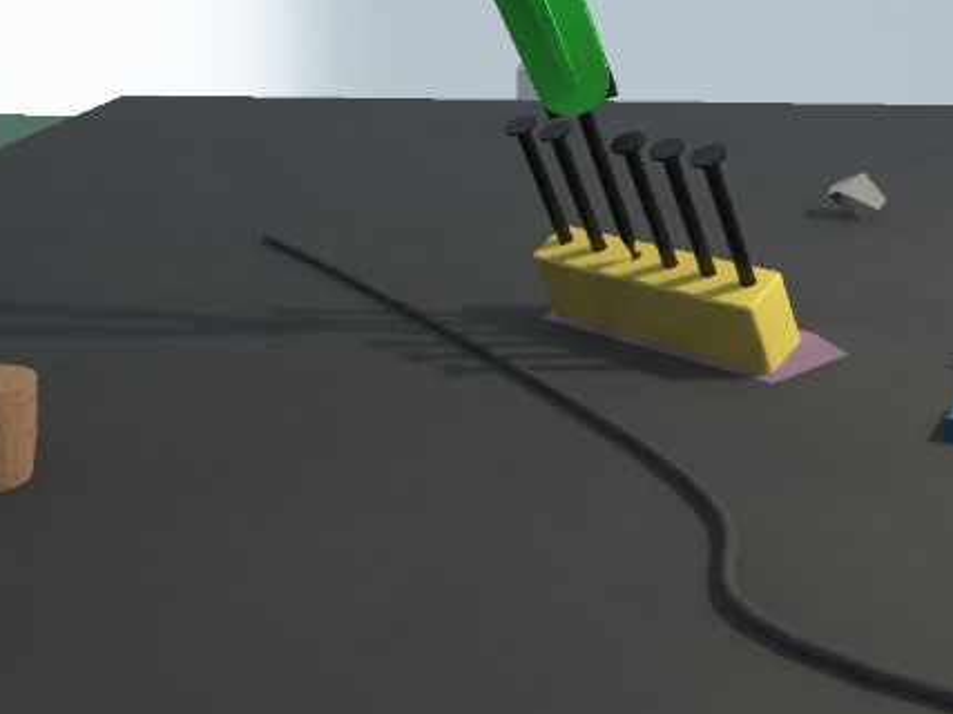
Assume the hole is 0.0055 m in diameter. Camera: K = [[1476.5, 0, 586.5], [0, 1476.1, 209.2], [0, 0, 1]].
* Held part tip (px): (634, 255)
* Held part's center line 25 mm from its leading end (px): (612, 191)
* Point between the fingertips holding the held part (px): (583, 103)
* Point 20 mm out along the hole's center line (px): (616, 208)
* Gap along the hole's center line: 1 mm
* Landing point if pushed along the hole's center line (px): (635, 257)
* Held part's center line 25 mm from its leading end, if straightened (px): (612, 195)

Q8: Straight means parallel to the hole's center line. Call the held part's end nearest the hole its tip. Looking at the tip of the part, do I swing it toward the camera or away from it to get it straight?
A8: Away
